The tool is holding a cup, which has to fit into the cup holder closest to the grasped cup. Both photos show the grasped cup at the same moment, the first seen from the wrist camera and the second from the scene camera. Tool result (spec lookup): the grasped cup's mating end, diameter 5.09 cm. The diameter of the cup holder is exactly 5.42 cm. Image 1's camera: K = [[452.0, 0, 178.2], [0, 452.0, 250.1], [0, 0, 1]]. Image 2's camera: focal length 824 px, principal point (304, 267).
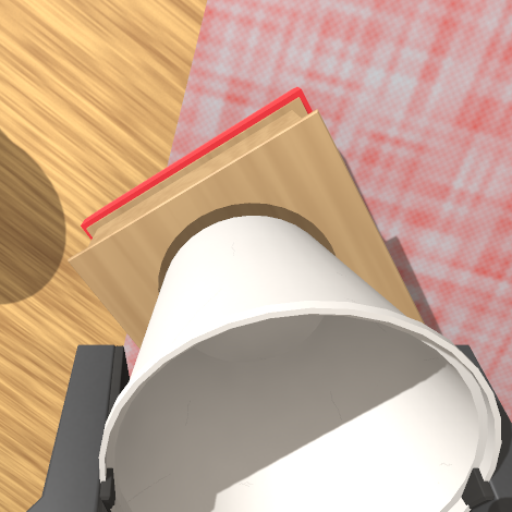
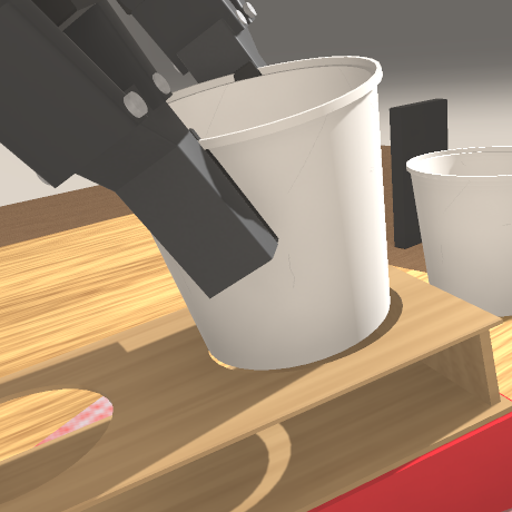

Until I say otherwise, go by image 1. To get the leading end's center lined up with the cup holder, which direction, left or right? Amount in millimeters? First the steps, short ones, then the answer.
Leading end at (247, 295), cup holder at (247, 288)
Gap along the axis ≈ 1.4 mm
Pushed straight in, it lands at (247, 292)
Its miss has a component of 1.0 px left
Scale that way ≈ 3.34 px/mm
Offset = 1.0 / 3.34 = 0.3 mm
Answer: right, 0.3 mm
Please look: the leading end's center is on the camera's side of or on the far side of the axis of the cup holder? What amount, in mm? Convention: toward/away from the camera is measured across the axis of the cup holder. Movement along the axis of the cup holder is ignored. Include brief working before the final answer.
Image 1: leading end at (247, 295), cup holder at (247, 288)
Image 2: leading end at (297, 317), cup holder at (304, 321)
Let g be the gap along the axis, d the offset away from image 1's camera, and s the offset to the right in image 1
s ≈ -0.3 mm
In image 1 it looks 2.0 mm out along the axis: 0.51 g + 0.86 d = 2.0
In image 2 it looks 1.5 mm out along the axis: 0.91 g + 0.01 d - 0.41 s = 1.5
Solving: g = 1.5 mm, d = 1.4 mm
Answer: far side, 1.4 mm
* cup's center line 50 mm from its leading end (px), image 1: (282, 424)
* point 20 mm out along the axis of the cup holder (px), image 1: (254, 326)
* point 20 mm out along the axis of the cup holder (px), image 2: (287, 254)
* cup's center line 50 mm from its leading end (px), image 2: (251, 142)
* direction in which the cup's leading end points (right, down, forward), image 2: [0.23, 0.89, 0.40]
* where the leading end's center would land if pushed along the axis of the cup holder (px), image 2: (298, 322)
